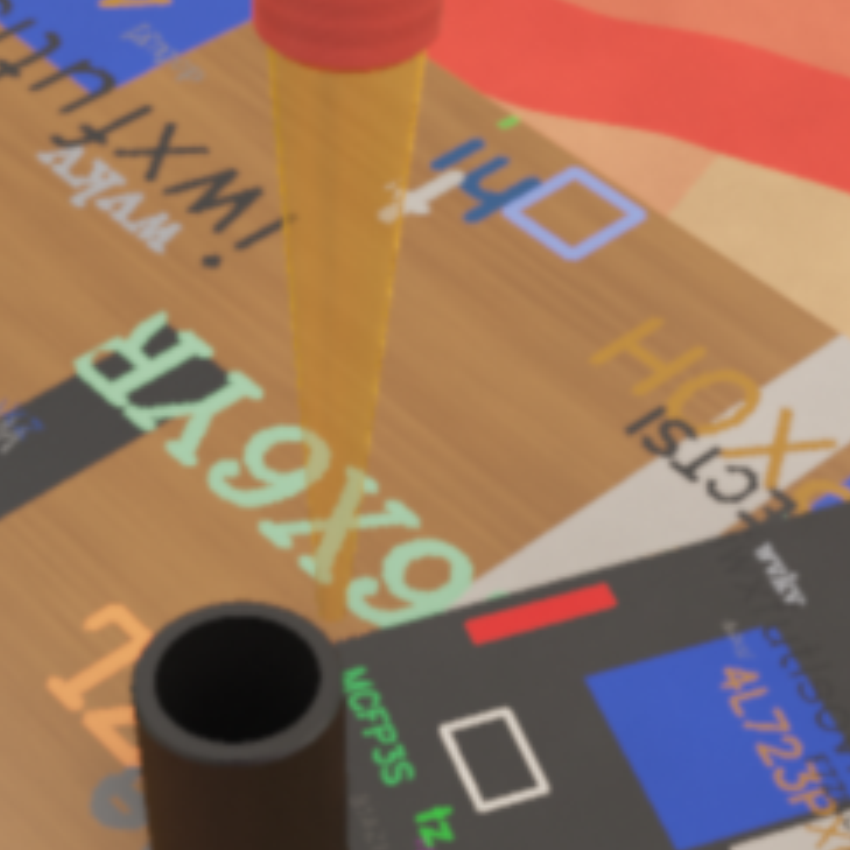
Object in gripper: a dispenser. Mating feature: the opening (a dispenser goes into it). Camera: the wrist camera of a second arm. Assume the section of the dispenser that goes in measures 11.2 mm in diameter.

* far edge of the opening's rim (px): [235, 615]
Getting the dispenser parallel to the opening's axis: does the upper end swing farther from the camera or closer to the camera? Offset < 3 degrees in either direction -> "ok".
closer
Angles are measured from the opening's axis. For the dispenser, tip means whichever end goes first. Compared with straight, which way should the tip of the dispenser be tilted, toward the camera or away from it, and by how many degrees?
Away from the camera, 6°
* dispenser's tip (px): [331, 613]
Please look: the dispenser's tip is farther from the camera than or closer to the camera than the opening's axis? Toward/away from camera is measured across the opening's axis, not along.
closer
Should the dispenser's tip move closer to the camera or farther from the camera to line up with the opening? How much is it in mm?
farther, 1.8 mm
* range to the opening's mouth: 21.3 cm
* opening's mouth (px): [237, 678]
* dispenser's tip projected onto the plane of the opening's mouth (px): [334, 688]
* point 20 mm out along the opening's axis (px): [225, 519]
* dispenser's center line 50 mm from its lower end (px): [345, 87]
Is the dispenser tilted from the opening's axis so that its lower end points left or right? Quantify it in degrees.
left, 3 degrees
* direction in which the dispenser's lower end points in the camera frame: [-0.03, 0.77, 0.64]
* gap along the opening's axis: 9.9 mm
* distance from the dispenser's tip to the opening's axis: 8.5 mm
